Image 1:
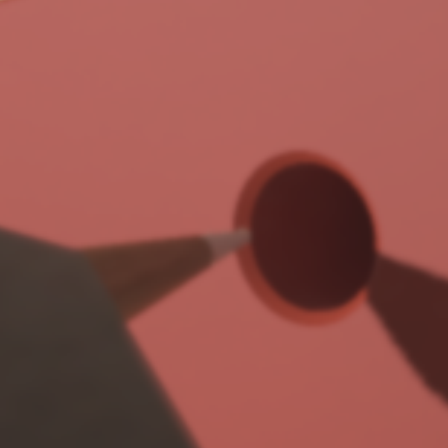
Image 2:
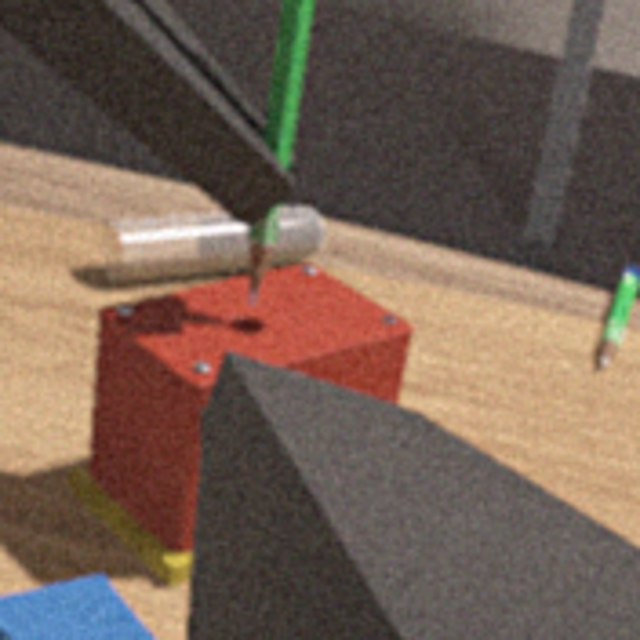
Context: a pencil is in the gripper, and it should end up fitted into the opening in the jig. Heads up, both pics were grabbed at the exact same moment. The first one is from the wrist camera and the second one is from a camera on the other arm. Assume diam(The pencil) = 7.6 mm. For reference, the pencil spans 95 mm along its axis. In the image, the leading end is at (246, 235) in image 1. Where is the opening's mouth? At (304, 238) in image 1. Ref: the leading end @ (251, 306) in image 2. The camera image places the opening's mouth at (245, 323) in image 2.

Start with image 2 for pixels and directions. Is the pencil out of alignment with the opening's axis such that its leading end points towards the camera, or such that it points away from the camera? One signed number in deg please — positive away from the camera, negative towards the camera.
-12
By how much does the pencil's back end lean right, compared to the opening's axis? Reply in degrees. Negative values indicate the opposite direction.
+1
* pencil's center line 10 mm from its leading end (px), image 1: (131, 277)
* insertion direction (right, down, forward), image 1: [0.72, 0.01, 0.69]
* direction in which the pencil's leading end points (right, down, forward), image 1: [0.79, -0.16, 0.60]
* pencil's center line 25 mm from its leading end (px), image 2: (266, 208)
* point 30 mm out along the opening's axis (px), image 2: (259, 213)
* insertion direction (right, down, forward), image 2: [-0.10, 0.85, 0.51]
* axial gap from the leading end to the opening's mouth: 5 mm
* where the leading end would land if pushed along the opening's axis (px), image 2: (249, 324)
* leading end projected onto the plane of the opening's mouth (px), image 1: (292, 228)
